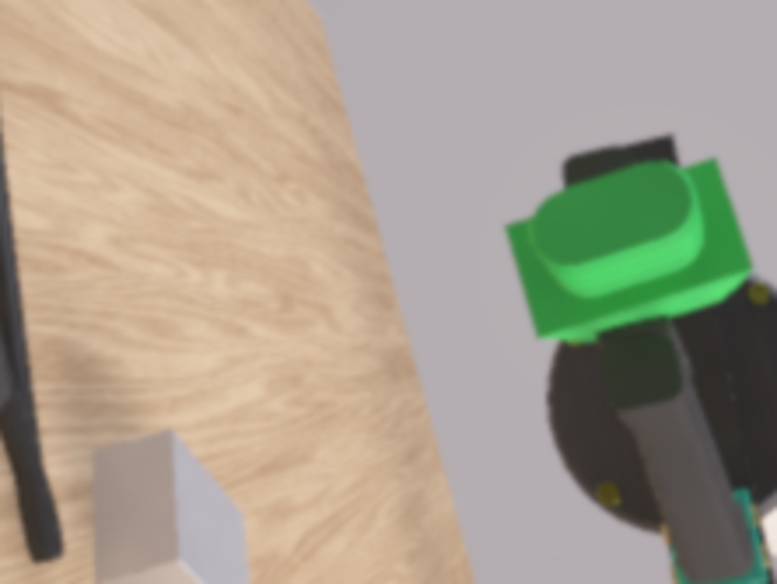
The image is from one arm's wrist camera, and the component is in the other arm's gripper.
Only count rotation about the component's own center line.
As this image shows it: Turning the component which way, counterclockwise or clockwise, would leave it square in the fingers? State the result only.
Clockwise

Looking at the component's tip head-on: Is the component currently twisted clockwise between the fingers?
No

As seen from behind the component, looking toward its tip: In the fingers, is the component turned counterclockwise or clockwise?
Clockwise
